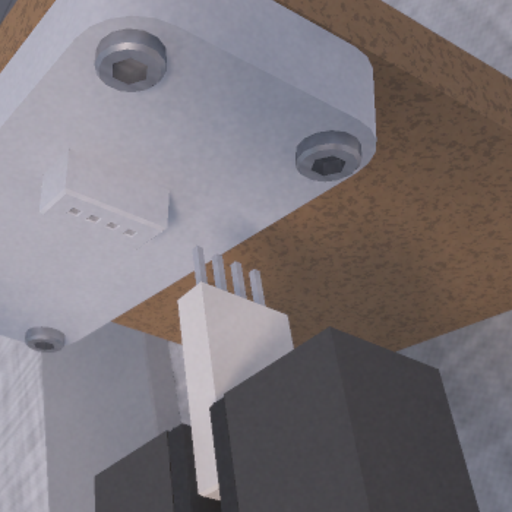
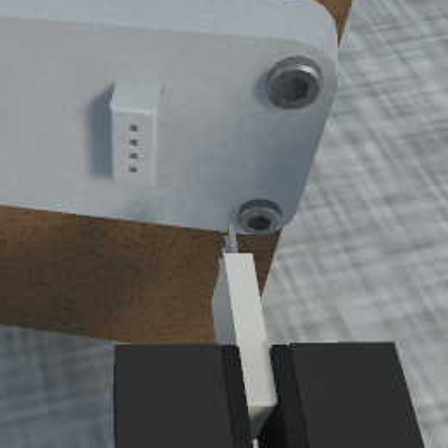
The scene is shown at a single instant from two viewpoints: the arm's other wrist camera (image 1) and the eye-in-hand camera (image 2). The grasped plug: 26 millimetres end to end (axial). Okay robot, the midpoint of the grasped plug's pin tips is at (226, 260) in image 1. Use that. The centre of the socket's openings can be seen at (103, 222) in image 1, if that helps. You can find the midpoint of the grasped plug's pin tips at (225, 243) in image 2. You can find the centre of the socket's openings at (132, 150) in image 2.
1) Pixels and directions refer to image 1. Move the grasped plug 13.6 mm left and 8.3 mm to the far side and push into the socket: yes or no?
No. Swing the grasped plug's back end 7 deg left and 9 deg to the far side, pivoting on its tip. Roll it 2 deg counterclockwise, as seen from its back end. Then make that move, and push it straight in.
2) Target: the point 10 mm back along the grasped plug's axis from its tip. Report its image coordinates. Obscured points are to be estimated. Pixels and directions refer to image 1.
(238, 342)
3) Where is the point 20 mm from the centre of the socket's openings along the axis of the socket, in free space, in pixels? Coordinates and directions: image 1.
(88, 382)
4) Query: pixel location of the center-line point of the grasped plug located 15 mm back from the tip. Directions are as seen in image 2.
(239, 338)
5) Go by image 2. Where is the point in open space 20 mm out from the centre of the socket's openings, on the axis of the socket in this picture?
(106, 264)
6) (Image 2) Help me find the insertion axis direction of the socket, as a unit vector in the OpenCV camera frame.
[0.18, -0.83, 0.53]
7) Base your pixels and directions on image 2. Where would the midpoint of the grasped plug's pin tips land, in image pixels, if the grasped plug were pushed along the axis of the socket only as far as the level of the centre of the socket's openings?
(230, 196)
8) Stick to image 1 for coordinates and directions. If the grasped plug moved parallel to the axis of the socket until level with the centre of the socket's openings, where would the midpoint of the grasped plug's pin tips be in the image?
(228, 187)
